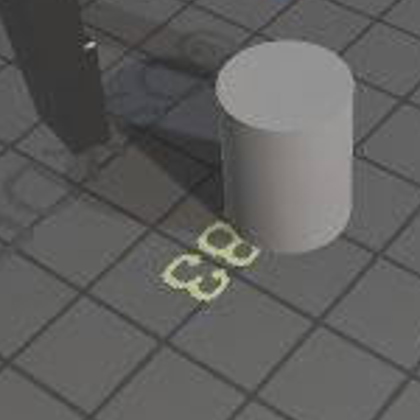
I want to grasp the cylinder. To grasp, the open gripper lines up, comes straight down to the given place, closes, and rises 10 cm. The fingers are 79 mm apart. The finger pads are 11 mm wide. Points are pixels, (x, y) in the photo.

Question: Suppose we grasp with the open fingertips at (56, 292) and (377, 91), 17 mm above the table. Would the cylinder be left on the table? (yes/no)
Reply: no
